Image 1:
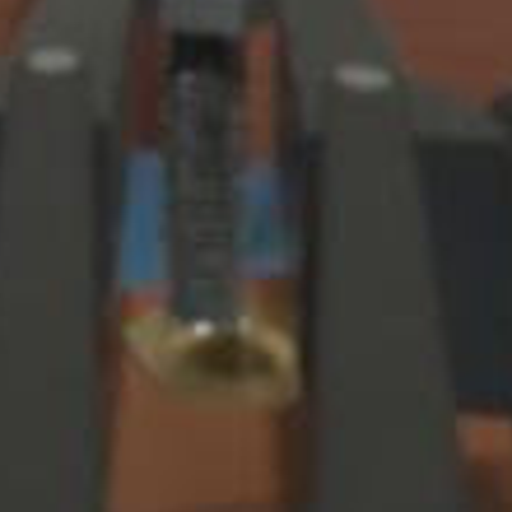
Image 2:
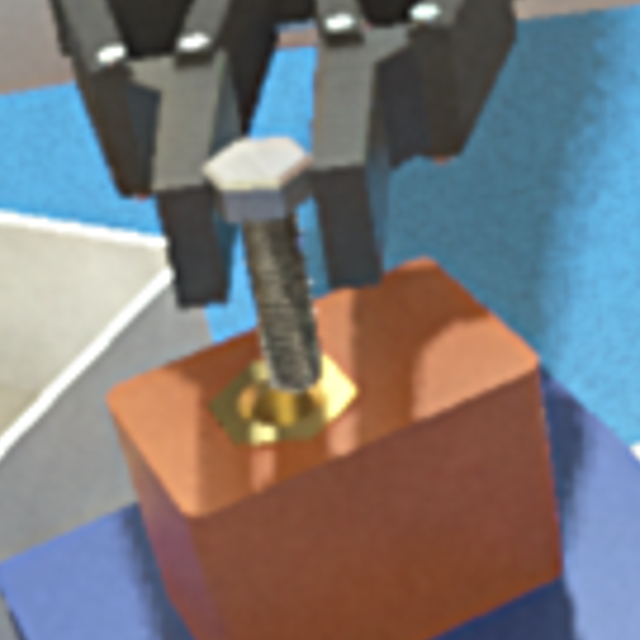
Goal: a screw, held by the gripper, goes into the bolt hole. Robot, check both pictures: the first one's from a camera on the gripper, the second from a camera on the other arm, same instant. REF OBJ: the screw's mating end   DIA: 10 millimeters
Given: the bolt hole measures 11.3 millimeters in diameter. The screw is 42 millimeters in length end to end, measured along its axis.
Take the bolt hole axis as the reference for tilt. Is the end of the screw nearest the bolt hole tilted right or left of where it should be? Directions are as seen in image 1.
right
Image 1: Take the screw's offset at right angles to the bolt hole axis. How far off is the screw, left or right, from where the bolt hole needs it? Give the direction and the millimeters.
3 mm left
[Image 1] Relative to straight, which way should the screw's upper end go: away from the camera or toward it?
Its upper end should go away from the camera.
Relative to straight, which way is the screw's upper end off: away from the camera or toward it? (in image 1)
Its upper end is off toward the camera.
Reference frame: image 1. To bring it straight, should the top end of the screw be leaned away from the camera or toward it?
Lean it 3 degrees away from the camera.
